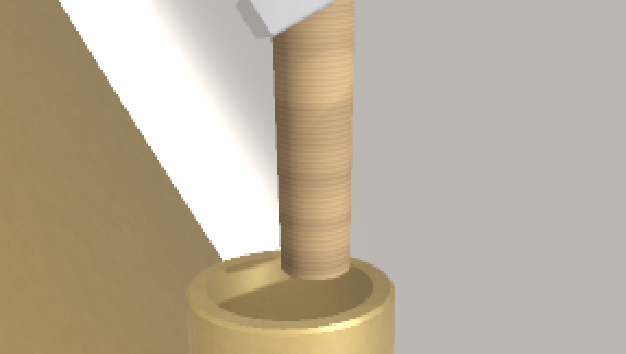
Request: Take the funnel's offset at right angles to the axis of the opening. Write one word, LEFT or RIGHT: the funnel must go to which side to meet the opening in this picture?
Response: LEFT
